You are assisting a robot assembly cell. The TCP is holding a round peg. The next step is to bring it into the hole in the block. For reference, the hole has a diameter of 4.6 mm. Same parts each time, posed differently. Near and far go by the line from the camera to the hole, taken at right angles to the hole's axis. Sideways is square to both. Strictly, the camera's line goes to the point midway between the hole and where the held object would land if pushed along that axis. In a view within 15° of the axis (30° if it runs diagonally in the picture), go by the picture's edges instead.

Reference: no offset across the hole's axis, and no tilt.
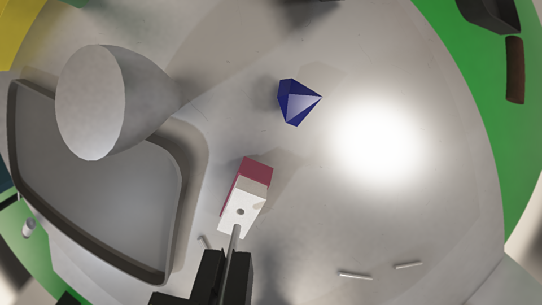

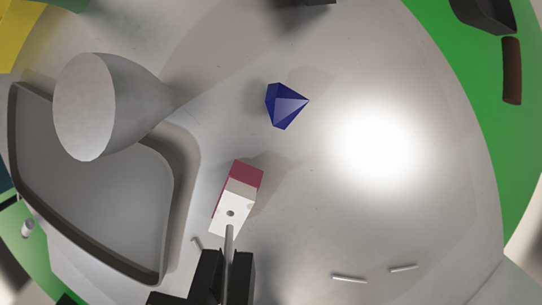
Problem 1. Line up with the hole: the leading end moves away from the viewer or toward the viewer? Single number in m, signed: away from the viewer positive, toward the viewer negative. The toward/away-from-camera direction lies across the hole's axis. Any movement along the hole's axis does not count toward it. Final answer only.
0.0018

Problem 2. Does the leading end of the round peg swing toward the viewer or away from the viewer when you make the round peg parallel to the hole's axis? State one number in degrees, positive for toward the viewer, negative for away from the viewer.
3
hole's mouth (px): [230, 213]
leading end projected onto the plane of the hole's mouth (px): [233, 212]

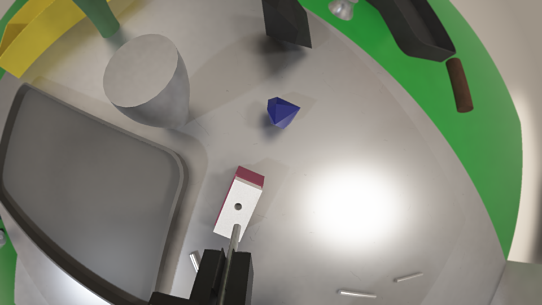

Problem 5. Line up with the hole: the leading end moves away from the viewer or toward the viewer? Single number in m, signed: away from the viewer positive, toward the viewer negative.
-0.0053

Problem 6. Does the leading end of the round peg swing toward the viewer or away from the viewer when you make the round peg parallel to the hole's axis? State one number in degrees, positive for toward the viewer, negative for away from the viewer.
-24
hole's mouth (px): [238, 206]
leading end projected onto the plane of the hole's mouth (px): [238, 215]

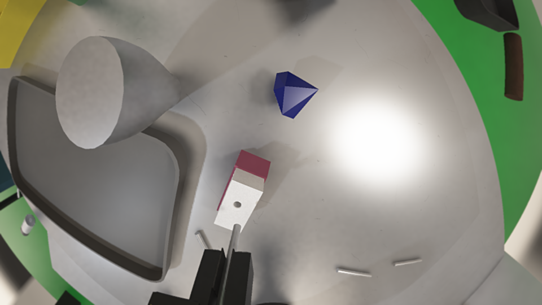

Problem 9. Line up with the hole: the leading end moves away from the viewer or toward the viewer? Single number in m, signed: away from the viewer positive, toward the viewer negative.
-0.0028

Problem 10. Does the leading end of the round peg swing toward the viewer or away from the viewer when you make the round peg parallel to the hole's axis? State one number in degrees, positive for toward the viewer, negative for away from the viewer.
0
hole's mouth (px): [237, 204]
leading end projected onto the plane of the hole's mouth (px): [240, 209]

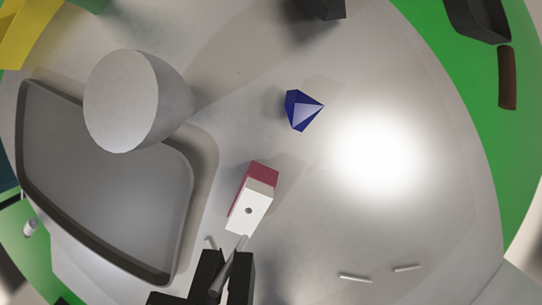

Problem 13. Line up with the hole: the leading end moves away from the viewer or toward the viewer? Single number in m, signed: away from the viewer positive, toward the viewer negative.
-0.0030

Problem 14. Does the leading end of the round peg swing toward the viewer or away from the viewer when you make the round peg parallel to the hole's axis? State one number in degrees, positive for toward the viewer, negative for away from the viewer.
15
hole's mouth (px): [248, 210]
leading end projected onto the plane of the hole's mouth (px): [249, 215]

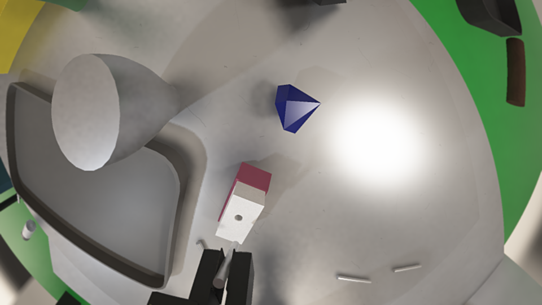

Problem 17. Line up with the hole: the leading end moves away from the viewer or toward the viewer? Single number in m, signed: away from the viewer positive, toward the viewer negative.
-0.0083

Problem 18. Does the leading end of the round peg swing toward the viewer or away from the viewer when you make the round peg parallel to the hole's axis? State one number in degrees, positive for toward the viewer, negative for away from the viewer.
32
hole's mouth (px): [238, 218]
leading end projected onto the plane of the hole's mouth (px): [238, 228]

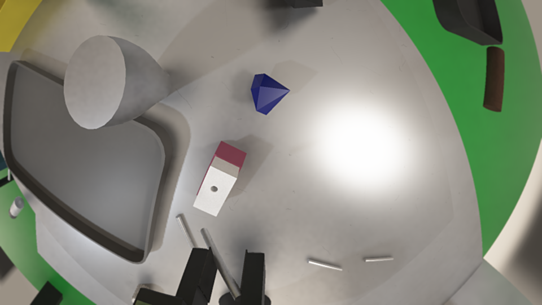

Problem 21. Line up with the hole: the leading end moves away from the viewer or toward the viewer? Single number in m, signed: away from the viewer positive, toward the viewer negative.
-0.0049

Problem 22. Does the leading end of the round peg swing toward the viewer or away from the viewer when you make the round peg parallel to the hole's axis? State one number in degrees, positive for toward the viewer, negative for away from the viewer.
19
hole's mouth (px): [214, 189]
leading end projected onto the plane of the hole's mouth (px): [215, 196]

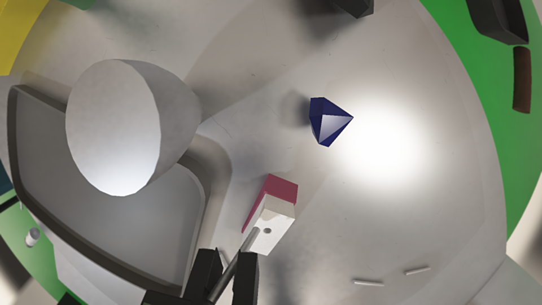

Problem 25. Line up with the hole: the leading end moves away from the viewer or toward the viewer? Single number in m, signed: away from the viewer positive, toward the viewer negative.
0.0071
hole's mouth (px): [267, 231]
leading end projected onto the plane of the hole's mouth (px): [257, 221]
